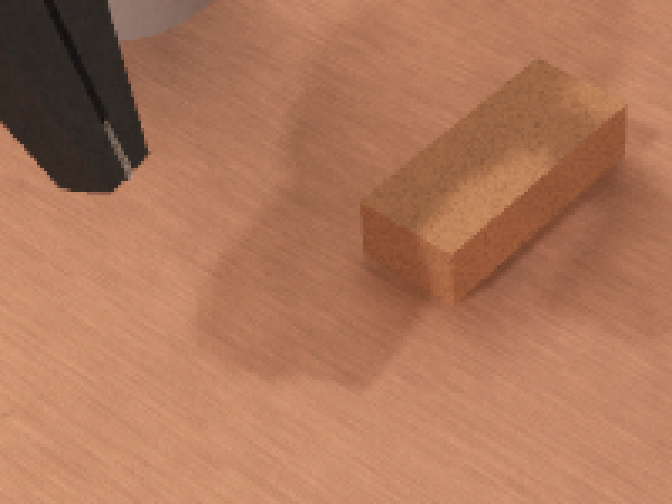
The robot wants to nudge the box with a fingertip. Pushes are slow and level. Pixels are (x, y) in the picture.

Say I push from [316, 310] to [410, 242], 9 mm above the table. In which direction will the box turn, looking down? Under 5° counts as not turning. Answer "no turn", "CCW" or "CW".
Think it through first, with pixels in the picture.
In the picture, it goes mostly right.
The center of mass is at [497, 176].
The push's line passes through the center of mass.
Pushing right, through the center of mass, slides it with almost no turn.
Answer: no turn
